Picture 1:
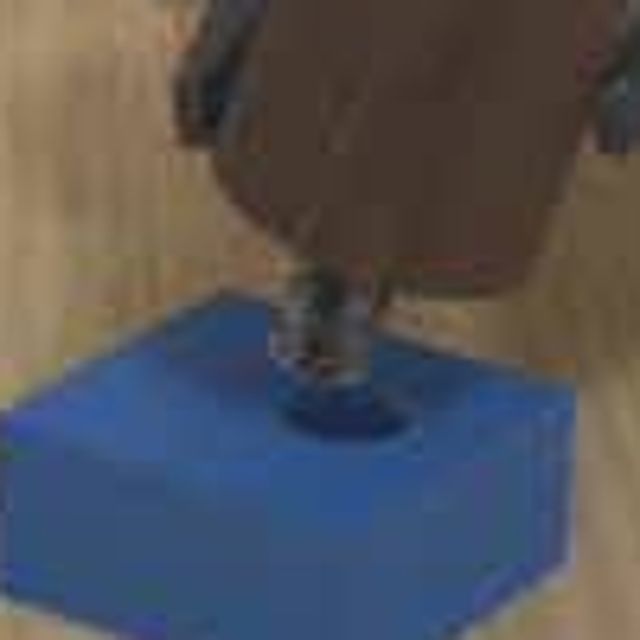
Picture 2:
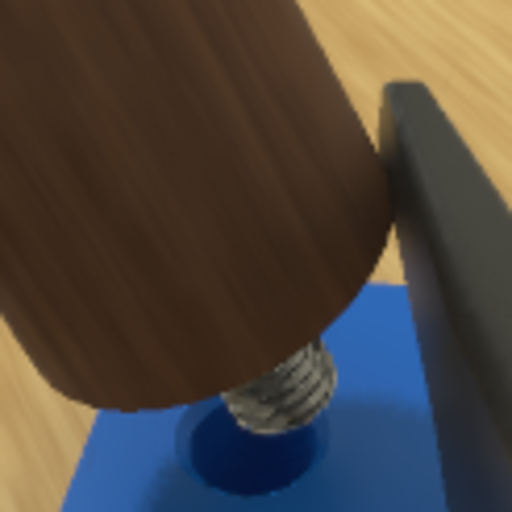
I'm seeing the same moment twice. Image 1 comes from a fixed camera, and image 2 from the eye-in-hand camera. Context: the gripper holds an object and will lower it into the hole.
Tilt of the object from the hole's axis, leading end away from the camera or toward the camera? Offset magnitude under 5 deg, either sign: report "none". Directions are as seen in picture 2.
none
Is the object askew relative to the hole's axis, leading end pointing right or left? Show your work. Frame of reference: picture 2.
Leading end at (286, 392)
30 mm back along its center line: (133, 136)
If it were straight, that would be at (251, 108)
The difference has a component of 120.6 px left
At about 13.23 px/mm, that's 120.6 / 13.23 = 9.1 mm
Its top leans asin(9.1 / 30) = 18° that way, so its leading end points right
Answer: right
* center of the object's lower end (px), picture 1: (314, 358)
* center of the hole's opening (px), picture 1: (347, 412)
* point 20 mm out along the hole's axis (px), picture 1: (355, 216)
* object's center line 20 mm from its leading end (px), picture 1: (384, 180)
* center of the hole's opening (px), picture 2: (251, 435)
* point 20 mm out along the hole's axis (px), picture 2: (226, 262)
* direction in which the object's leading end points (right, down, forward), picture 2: [0.43, 0.76, 0.49]
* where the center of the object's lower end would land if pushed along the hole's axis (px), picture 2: (291, 432)
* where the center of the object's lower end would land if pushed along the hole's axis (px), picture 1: (313, 405)
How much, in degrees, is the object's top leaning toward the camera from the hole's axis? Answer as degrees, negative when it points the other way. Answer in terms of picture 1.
+5
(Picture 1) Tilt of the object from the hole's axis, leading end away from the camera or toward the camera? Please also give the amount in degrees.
away, 5 deg
